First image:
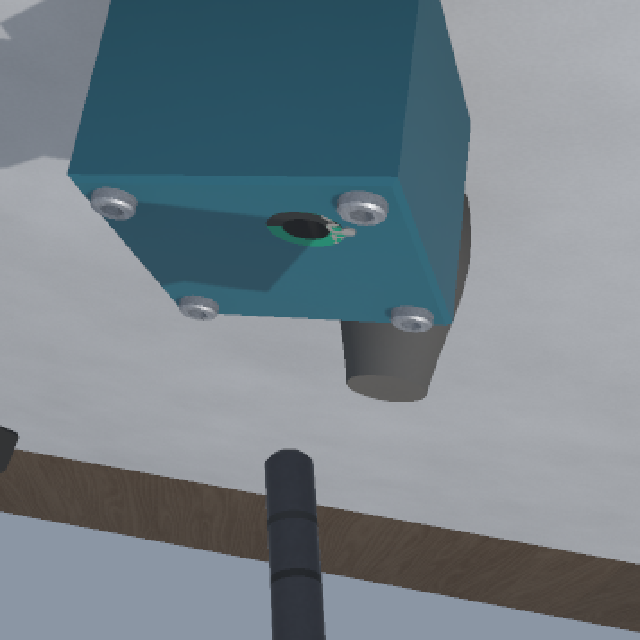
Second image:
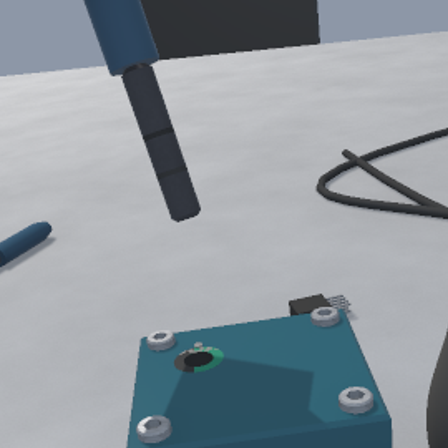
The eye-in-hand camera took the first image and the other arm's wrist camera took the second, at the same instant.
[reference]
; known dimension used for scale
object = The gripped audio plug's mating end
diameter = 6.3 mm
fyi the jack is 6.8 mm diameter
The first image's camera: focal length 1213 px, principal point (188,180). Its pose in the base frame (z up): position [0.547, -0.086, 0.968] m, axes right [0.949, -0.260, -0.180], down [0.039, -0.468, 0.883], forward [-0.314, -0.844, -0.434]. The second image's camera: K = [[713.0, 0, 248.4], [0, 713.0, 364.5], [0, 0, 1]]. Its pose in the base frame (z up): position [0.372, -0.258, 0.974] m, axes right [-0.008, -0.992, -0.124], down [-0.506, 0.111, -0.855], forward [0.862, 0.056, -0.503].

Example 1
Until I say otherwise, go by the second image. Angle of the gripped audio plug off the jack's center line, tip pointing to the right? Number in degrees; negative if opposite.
9

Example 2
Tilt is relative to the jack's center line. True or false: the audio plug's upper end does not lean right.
true
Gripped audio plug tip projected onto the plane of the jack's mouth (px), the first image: (320,238)
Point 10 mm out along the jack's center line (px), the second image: (191,319)
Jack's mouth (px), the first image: (305,229)
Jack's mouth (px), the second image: (198,359)
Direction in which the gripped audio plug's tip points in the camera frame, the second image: [0.31, 0.91, 0.27]
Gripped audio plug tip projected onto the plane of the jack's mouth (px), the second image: (211,354)
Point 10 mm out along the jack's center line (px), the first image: (295,294)
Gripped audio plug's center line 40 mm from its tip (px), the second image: (116,12)
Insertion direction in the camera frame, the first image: [0.18, -0.88, 0.43]
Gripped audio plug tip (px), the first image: (288,456)

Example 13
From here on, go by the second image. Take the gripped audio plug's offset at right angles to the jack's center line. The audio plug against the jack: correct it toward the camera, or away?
toward the camera

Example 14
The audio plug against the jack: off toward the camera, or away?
away
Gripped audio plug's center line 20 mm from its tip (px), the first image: (297,607)
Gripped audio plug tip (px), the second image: (187,218)

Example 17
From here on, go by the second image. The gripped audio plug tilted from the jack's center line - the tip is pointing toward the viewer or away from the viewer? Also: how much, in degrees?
Toward, 15 deg
